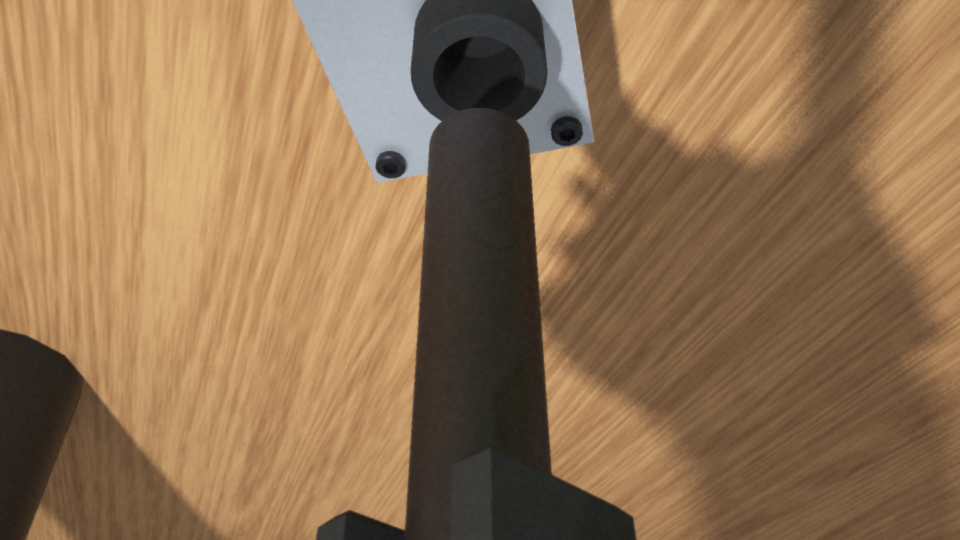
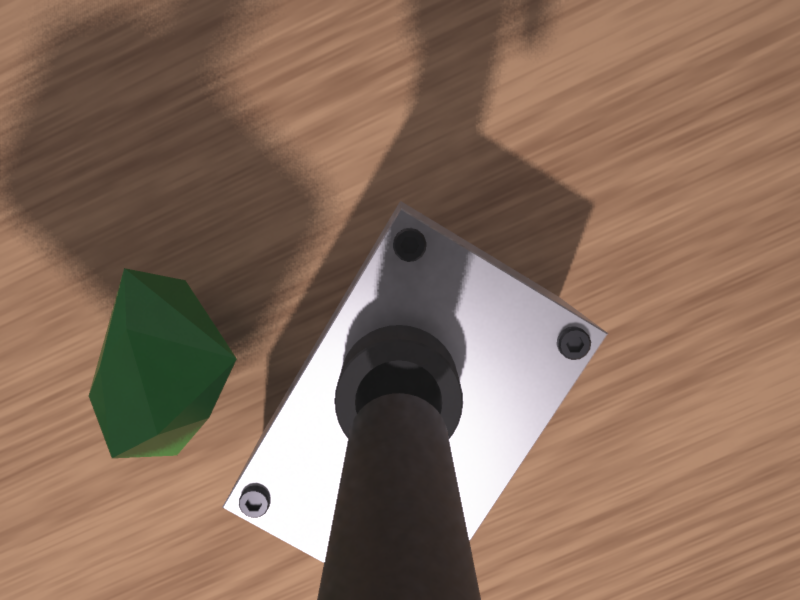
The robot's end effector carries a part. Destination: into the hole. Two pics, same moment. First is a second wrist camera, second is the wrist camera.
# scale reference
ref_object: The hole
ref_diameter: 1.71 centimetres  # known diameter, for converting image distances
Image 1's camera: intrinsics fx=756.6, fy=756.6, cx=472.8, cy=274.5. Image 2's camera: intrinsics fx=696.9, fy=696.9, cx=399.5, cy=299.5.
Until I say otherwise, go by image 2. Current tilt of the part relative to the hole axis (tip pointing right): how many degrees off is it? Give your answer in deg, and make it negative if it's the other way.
-0.2

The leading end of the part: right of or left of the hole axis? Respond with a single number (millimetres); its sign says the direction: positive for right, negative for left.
0

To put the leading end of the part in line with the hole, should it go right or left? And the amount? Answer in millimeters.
0 mm

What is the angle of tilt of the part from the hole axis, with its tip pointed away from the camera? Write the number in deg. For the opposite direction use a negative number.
-0.1

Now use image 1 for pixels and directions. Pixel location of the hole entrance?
(479, 77)

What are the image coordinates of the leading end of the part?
(479, 148)

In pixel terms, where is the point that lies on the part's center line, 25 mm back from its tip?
(479, 260)

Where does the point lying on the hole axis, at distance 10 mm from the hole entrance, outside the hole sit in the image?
(479, 111)

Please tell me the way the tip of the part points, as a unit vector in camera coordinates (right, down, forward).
[0.00, -0.76, 0.65]

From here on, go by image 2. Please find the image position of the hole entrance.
(398, 402)

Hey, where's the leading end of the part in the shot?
(398, 441)

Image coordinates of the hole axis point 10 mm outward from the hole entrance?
(398, 420)

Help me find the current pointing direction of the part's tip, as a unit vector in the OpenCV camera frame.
[0.00, -0.17, 0.99]

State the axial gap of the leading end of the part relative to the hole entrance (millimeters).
20

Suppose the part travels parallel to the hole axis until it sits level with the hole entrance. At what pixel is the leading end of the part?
(398, 403)

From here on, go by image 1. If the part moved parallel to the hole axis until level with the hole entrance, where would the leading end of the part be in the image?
(478, 77)
